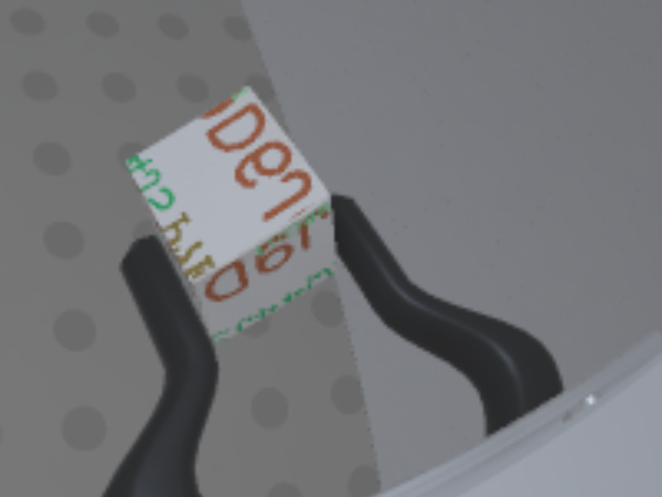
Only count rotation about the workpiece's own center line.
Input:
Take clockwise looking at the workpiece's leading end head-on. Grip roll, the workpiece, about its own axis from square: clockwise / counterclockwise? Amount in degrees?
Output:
31° clockwise
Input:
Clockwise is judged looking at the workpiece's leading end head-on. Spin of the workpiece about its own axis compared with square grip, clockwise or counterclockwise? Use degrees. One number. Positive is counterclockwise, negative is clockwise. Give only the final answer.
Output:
-31
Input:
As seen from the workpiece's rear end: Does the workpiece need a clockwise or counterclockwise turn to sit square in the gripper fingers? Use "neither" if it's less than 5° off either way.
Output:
clockwise
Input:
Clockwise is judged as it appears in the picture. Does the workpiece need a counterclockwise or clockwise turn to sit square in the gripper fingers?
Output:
clockwise
